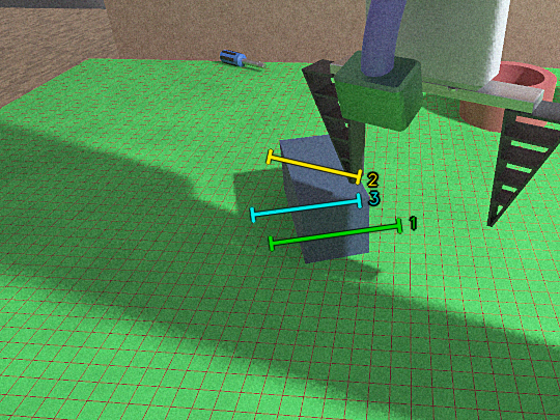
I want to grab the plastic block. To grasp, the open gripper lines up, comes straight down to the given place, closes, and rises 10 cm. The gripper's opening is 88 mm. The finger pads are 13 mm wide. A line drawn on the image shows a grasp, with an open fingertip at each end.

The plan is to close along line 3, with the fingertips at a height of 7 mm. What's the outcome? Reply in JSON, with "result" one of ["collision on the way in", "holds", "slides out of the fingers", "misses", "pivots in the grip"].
{"result": "holds"}
